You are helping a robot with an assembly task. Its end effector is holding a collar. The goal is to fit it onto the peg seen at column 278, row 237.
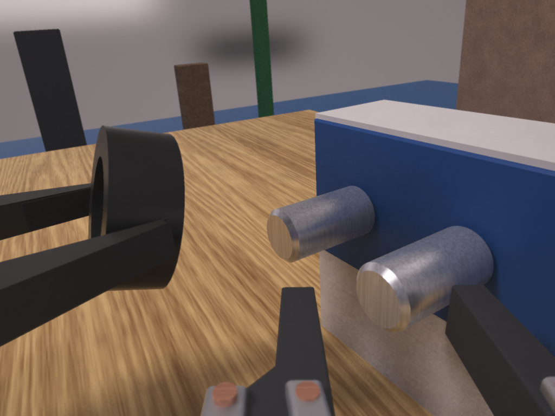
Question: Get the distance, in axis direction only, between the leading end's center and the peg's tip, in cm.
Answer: 4.36
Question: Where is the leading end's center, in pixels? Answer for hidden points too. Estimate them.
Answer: (163, 211)
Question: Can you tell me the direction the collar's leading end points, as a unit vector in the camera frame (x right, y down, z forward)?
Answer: [0.88, 0.05, 0.47]
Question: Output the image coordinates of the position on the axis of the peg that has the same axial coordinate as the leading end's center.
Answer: (175, 273)
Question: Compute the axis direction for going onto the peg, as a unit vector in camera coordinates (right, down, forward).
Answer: [0.84, -0.26, 0.48]
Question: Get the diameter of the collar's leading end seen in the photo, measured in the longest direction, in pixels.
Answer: 155
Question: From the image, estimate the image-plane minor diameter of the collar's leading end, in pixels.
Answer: 38
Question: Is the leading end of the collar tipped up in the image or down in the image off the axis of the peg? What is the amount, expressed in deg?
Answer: 18 degrees down
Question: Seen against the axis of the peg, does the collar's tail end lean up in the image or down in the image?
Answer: Up
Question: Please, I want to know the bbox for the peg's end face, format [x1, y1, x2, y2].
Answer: [266, 215, 292, 259]
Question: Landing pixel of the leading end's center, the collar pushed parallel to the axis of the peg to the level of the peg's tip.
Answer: (273, 181)
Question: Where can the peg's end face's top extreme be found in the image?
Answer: (272, 215)
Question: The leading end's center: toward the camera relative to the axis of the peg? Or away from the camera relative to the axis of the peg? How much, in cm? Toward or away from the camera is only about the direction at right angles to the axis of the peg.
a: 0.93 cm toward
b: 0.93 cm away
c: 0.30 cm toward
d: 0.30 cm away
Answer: a
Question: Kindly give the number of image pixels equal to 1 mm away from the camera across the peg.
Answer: 1.2
